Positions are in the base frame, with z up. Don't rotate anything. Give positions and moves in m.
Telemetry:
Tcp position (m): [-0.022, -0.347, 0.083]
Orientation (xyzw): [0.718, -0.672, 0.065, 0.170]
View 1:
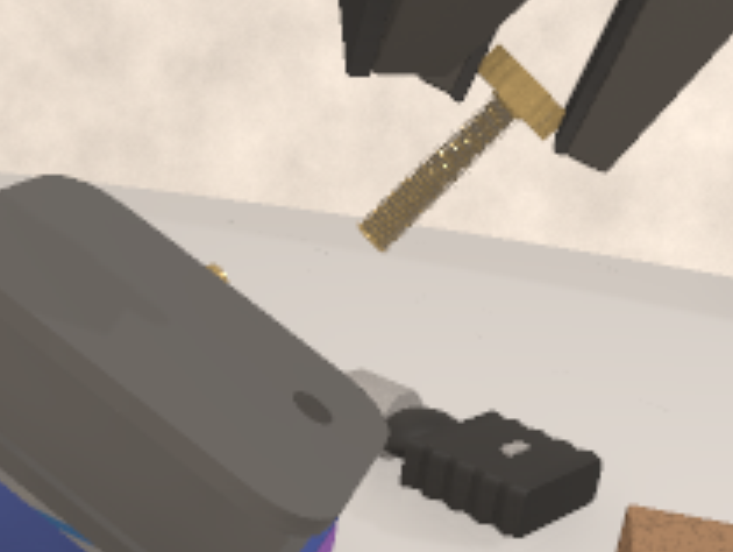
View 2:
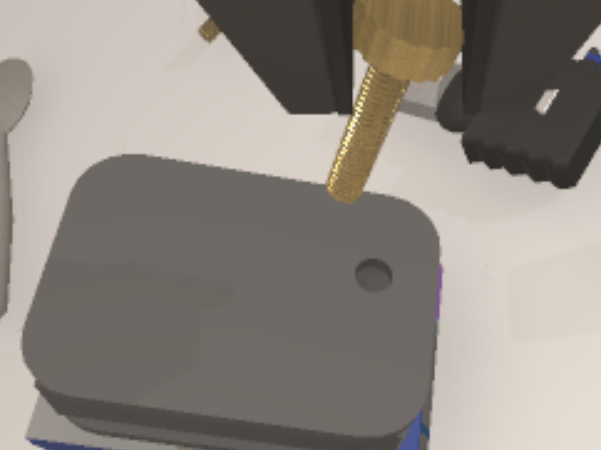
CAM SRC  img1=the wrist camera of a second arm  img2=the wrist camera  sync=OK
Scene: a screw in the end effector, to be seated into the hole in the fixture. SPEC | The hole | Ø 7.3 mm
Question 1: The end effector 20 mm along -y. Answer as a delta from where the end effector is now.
[0.000, -0.020, 0.000]

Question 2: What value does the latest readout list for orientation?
[0.718, -0.672, 0.065, 0.170]
